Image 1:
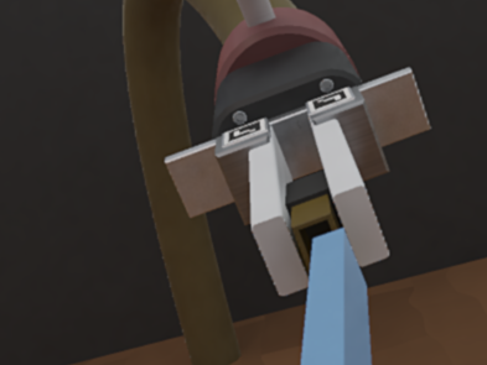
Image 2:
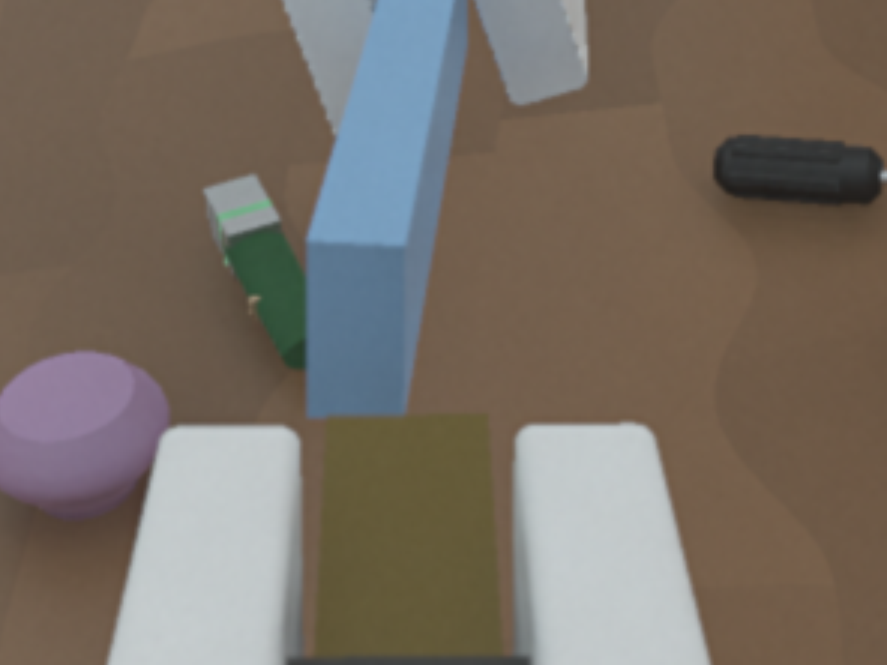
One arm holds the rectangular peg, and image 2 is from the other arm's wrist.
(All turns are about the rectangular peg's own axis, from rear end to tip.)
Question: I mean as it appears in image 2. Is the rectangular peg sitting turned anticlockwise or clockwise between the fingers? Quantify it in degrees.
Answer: 20° clockwise
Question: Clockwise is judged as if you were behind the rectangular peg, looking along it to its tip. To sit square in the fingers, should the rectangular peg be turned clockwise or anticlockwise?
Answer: Clockwise
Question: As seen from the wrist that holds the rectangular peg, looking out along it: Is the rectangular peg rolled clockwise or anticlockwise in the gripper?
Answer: Anticlockwise
